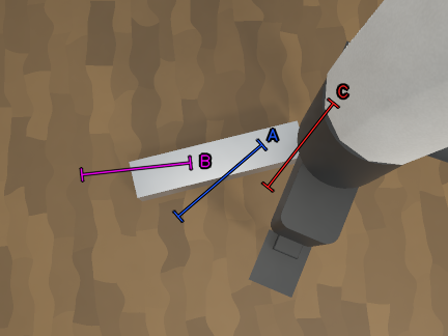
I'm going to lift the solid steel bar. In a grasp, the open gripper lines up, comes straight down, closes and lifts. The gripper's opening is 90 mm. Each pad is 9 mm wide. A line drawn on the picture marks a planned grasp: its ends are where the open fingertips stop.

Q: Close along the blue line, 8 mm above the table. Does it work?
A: No.
